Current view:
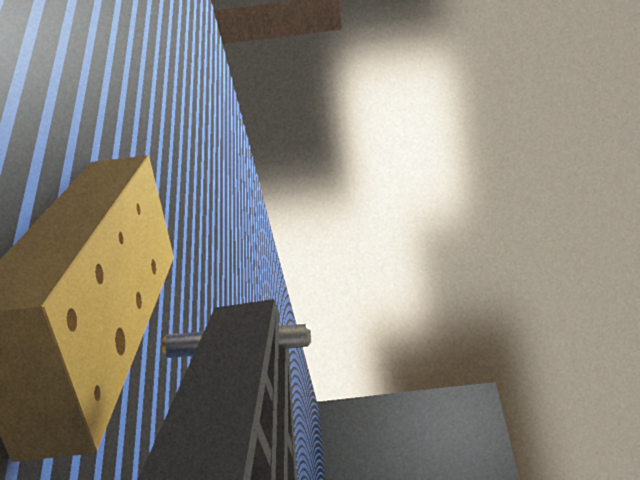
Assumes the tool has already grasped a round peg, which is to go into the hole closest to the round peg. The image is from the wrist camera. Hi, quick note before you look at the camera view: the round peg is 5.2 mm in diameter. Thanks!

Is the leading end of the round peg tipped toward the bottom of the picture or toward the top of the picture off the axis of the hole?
up
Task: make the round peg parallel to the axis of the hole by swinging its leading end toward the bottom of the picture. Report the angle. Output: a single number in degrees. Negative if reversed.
2
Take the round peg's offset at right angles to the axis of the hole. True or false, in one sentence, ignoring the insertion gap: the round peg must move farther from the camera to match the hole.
True, it must move farther from the camera.
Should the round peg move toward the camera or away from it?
away
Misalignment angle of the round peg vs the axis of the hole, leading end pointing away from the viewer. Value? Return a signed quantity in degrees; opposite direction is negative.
-5
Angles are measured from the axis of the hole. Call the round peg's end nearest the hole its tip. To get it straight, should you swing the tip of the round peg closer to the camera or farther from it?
farther
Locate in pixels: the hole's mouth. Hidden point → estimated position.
(120, 341)
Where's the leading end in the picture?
(163, 346)
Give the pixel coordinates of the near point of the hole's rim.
(115, 342)
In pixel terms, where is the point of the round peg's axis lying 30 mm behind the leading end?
(299, 335)
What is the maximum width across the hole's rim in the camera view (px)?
29 px
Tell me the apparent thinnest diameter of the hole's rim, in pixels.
10 px
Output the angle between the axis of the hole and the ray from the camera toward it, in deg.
70°
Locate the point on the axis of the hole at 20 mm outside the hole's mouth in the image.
(208, 331)
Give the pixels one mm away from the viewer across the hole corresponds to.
1.6
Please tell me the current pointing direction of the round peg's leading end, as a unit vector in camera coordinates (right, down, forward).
[-1.00, 0.07, -0.06]
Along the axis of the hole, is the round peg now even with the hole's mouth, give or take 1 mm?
no
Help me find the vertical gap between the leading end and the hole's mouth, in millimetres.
10.2 mm
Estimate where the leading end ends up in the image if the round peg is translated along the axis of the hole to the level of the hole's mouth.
(118, 351)
